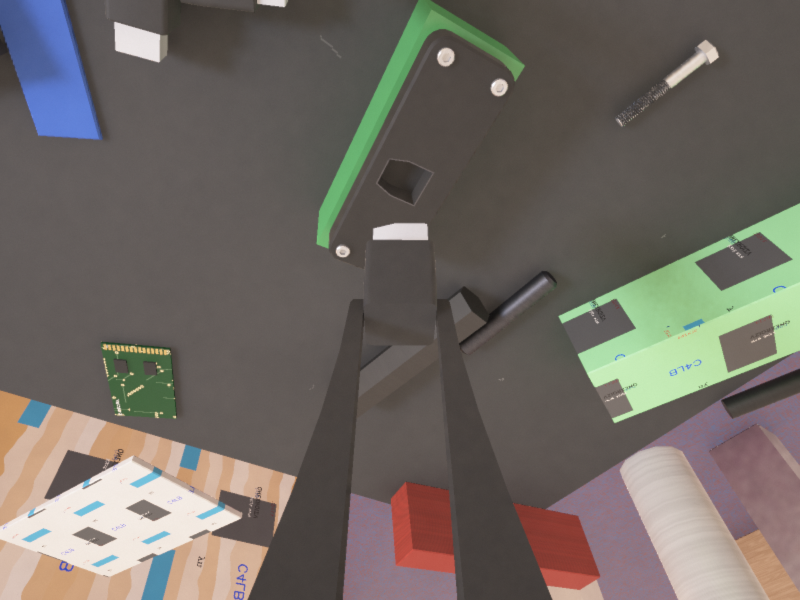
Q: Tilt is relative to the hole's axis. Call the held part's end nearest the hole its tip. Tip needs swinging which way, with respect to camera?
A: Away from the camera.

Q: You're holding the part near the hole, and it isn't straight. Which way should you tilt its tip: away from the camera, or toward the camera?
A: away

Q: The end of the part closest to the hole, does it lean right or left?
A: It leans right.

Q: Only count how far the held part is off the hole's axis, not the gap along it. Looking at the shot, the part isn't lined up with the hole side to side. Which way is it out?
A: Left

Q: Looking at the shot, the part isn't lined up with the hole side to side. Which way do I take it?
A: Right

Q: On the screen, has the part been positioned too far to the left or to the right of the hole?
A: It has been positioned too far to the left.

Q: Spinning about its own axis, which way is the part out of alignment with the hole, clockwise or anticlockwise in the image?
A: It's out anticlockwise.

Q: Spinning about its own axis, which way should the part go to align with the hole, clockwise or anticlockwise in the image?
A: It should go clockwise.

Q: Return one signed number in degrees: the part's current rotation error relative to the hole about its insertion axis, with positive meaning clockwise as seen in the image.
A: -28
